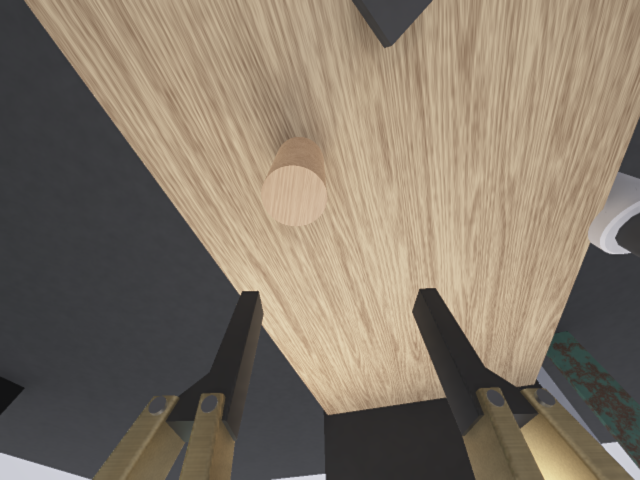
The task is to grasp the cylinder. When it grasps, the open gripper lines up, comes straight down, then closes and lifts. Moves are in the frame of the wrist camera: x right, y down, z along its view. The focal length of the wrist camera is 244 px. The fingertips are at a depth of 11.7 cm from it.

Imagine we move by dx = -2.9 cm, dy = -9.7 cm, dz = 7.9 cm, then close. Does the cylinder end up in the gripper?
No.

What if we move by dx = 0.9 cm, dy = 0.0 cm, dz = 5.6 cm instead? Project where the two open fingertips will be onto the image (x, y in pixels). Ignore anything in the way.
(293, 282) and (396, 281)

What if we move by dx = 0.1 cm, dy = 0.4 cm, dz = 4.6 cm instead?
(279, 291) and (389, 289)
